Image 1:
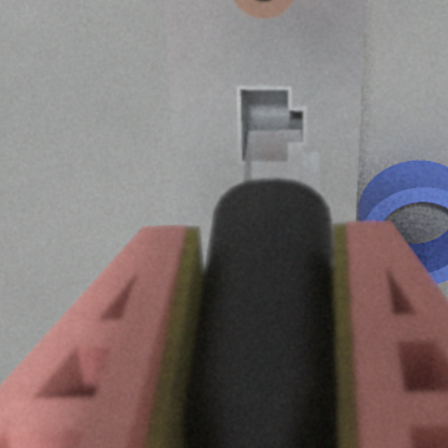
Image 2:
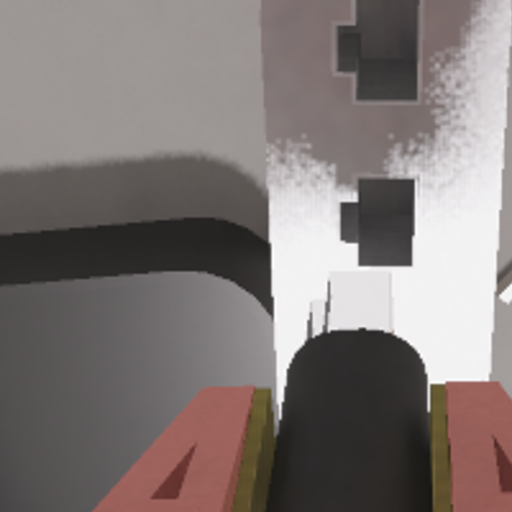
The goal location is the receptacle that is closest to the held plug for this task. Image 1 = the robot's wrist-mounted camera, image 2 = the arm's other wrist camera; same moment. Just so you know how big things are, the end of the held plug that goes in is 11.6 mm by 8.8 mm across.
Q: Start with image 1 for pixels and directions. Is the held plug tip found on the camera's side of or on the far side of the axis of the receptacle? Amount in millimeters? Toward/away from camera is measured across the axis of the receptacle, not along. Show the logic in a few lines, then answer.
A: Image 1: tip at (276, 168), receptacle at (264, 126)
Image 2: tip at (362, 316), receptacle at (385, 223)
Let g be the gap along the axis, d the offset away from image 1's camera, and s the offset to the right in image 1
s ≈ 2.1 mm
In image 1 it looks 5.4 mm out along the axis: 0.47 g + 0.88 d - 0.01 s = 5.4
In image 2 it looks 10.3 mm out along the axis: 0.43 g - 0.9 d - 0.05 s = 10.3
Solving: g = 17.5 mm, d = -3.2 mm
So: 3.2 mm to the camera's side
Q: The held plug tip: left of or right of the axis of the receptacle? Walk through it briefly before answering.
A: Tip at (276, 168), receptacle at (264, 126)
Gap along the axis ≈ 17.5 mm
Pushed straight in, it lands at (280, 108)
Its miss has a component of 14.3 px right
Scale that way ≈ 6.84 px/mm
Offset = 14.3 / 6.84 = 2.1 mm
So: right
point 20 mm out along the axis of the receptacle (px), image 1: (258, 197)
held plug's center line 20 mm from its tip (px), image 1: (271, 257)
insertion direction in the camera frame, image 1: [0.01, -0.51, 0.86]
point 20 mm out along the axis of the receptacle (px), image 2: (383, 304)
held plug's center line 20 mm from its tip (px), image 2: (356, 422)
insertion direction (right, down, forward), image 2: [0.01, -0.51, 0.86]
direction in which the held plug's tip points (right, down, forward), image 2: [0.01, -0.51, 0.86]
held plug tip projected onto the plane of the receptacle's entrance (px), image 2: (366, 244)
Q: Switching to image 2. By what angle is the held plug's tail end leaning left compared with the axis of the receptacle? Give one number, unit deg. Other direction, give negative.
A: 0
